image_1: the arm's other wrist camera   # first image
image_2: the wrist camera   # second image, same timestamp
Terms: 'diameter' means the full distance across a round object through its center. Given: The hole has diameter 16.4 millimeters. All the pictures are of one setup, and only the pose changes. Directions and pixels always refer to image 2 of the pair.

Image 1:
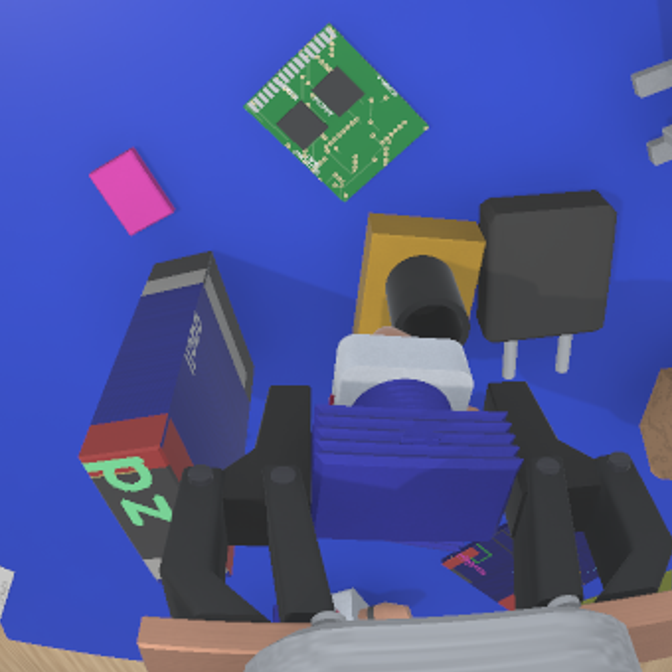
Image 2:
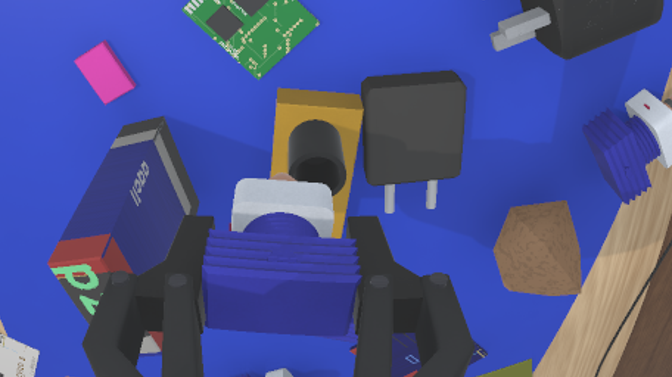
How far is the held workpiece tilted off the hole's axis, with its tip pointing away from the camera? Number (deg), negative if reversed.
0
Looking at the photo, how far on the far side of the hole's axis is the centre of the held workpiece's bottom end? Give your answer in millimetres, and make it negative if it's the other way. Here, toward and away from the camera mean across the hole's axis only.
-0.6
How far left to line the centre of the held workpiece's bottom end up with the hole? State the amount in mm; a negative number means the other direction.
-12.3
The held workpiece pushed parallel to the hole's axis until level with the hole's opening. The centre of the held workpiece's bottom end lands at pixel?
(282, 176)
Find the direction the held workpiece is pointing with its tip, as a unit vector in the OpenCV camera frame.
[0.00, -0.42, 0.91]

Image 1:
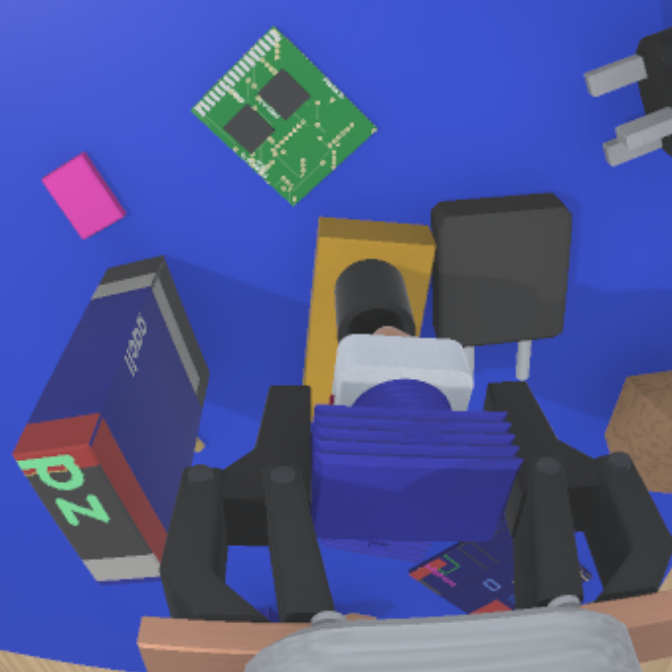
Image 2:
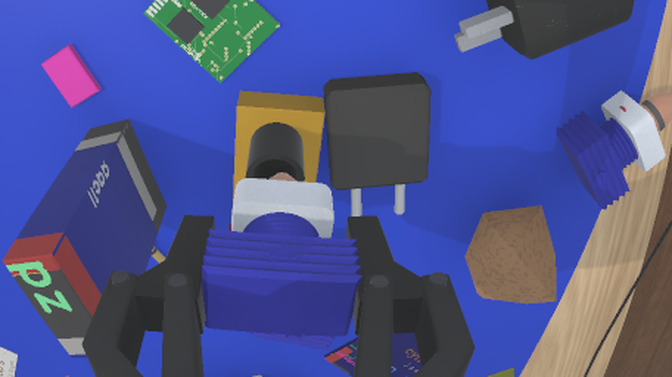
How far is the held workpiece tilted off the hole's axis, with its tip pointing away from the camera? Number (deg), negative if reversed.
-1
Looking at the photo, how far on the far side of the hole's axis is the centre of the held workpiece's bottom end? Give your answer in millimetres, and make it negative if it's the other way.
-0.2
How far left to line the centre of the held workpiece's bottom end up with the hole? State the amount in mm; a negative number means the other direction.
2.5
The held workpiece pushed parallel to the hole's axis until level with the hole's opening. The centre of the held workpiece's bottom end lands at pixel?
(282, 179)
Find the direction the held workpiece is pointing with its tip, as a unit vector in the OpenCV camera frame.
[0.00, -0.42, 0.91]

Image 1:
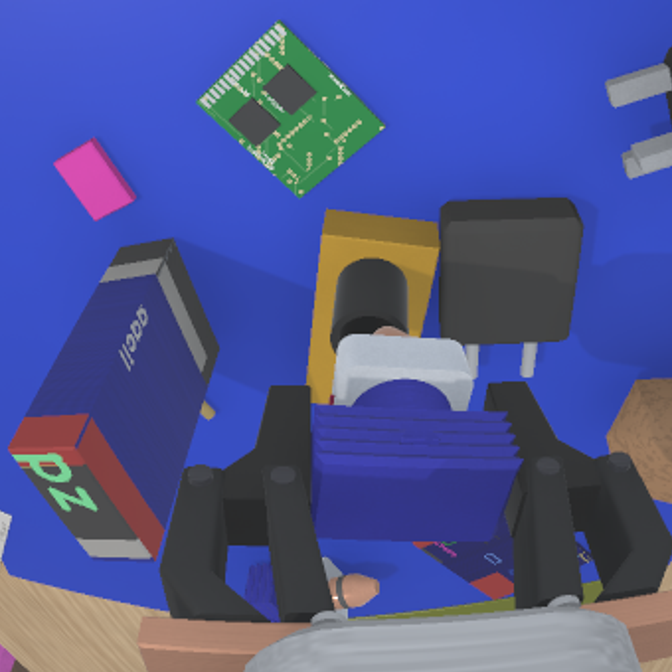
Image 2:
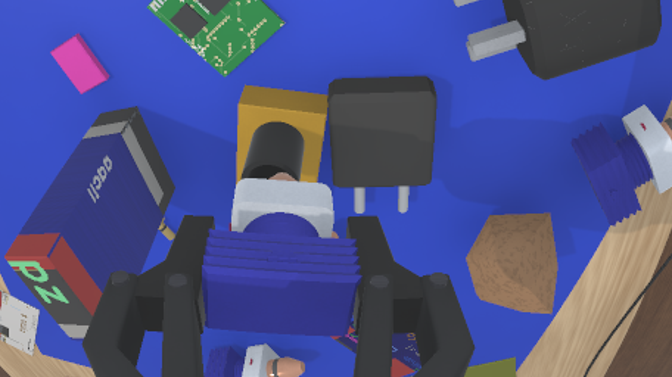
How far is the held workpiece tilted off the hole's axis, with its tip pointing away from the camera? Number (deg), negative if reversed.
7
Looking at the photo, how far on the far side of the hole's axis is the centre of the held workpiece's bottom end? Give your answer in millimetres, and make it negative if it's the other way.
-2.8
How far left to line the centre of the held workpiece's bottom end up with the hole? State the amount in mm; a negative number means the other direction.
4.0
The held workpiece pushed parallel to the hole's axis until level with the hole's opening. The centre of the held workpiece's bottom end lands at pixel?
(282, 179)
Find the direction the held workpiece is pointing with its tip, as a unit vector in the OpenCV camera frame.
[0.00, -0.42, 0.91]

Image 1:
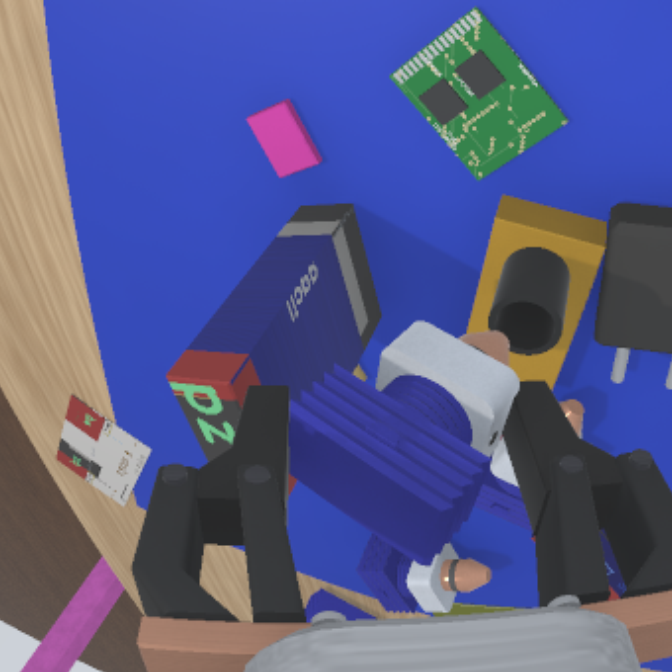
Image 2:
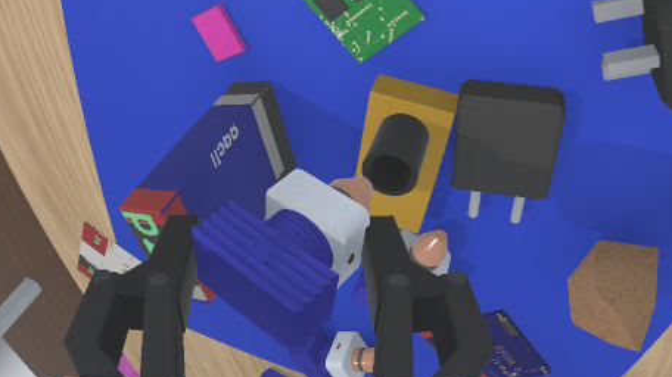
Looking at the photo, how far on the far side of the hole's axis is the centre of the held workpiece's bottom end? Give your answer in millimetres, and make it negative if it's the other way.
-1.9
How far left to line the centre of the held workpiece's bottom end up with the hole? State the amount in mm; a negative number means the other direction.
-6.4
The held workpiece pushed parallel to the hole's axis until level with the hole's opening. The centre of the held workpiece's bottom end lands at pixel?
(374, 163)
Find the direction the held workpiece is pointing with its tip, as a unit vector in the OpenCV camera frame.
[0.65, -0.40, 0.65]
